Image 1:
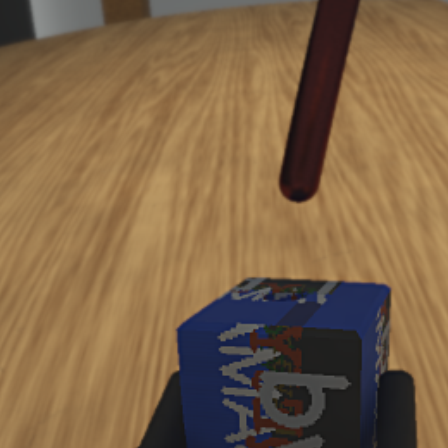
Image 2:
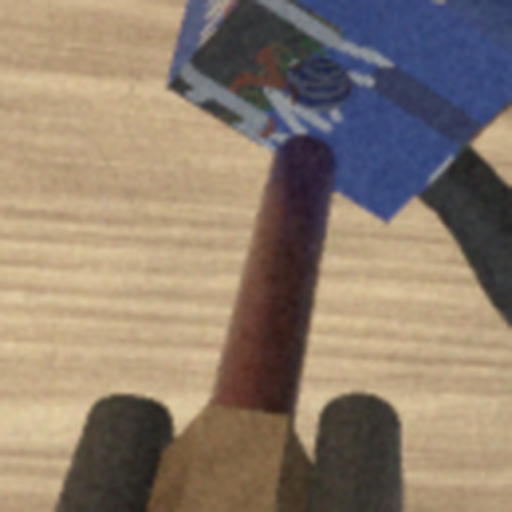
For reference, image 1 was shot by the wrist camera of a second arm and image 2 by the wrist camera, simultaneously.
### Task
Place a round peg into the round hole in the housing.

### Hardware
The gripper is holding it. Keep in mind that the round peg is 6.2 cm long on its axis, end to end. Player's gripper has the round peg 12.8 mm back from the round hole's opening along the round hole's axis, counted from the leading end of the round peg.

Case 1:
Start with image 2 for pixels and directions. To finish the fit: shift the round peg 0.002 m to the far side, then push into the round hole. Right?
No. Tilt the round peg's rear end 2 deg right and 12 deg to the far side, pivoting on its tip. Then make that move, and guide it straight in.
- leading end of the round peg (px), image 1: (295, 202)
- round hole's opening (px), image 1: (283, 294)
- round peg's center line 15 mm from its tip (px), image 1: (317, 95)
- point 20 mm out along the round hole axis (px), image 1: (283, 150)
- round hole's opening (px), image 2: (318, 87)
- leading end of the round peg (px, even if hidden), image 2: (306, 153)
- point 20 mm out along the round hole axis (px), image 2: (303, 223)
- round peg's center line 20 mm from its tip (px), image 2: (283, 263)
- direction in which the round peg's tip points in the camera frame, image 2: [0.04, -0.59, 0.81]
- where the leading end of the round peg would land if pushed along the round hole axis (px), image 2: (316, 71)
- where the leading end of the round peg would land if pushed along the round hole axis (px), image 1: (295, 293)
